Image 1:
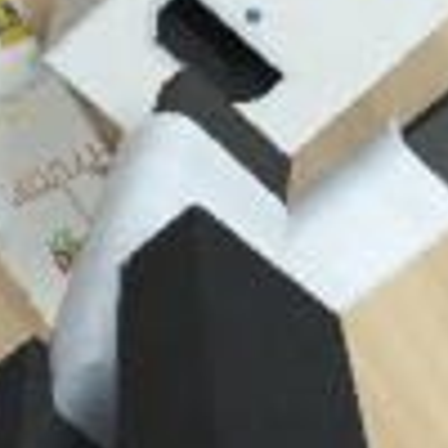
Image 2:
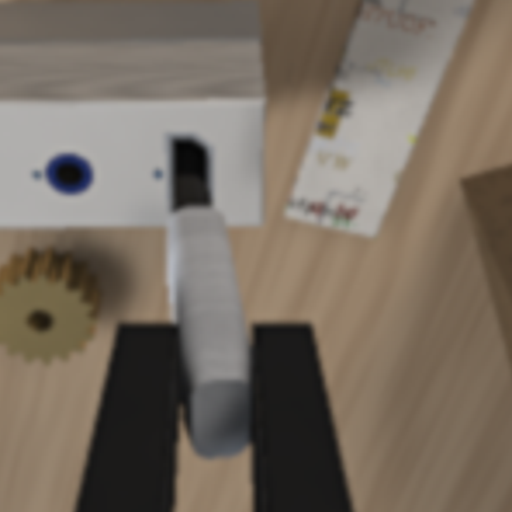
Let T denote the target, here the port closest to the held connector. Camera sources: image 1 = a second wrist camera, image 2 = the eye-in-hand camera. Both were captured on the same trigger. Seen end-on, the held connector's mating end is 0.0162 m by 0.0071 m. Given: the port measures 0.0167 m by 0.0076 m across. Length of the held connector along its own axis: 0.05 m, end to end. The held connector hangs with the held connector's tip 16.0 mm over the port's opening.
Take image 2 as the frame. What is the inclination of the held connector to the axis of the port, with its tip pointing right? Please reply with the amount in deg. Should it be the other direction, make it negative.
-7

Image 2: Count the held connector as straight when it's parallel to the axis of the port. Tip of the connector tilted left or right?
Left

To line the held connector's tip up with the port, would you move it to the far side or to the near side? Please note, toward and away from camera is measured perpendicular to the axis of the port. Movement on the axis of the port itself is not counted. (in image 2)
far side

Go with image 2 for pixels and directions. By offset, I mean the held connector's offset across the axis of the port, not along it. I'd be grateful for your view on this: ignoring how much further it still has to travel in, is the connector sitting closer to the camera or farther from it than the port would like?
closer

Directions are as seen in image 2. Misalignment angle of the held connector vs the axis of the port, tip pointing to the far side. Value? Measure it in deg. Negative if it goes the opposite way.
-2

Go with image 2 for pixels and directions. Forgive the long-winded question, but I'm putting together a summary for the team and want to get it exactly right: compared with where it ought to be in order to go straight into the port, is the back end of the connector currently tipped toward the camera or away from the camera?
Away

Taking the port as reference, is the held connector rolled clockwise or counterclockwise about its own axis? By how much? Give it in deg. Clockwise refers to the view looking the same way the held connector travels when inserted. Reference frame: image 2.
1° clockwise

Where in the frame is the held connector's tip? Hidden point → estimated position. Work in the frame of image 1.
(218, 129)

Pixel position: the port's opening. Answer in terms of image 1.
(213, 52)

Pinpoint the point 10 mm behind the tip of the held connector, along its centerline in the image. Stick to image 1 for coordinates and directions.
(205, 178)

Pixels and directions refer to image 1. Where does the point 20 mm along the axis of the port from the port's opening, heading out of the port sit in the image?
(208, 133)

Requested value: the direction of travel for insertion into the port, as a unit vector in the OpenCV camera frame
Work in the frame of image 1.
[0.05, -0.31, 0.95]

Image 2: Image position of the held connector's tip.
(190, 210)

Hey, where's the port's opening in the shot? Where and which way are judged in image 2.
(190, 173)

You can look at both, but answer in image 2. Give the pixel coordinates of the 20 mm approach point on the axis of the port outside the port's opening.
(187, 230)

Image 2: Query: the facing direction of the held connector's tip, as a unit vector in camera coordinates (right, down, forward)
[-0.12, -0.46, 0.88]

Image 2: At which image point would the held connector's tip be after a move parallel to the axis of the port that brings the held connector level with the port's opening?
(192, 165)

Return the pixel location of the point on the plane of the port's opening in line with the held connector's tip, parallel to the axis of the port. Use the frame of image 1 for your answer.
(221, 64)

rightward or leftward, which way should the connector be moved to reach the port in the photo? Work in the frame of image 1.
leftward

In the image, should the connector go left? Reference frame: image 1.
Yes
